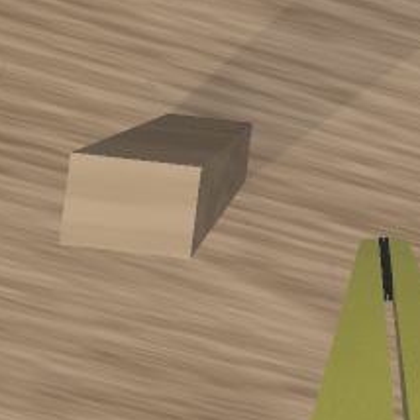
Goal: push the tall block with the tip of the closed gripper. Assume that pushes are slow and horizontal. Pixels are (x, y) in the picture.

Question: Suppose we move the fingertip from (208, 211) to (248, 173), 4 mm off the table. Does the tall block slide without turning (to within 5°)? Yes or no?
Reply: No
